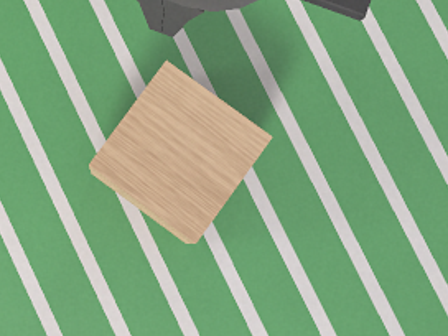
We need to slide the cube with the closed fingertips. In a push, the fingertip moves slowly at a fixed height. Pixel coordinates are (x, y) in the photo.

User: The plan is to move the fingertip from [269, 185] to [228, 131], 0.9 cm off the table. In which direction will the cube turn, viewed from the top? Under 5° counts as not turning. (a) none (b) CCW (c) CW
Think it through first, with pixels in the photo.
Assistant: In the photo, it goes mostly up.
The center of mass is at [176, 156]. Projected to the push's height, it's at [174, 160].
The push's line passes right of the center of mass.
Pushing up, right of the center of mass, turns it counterclockwise.
Answer: b
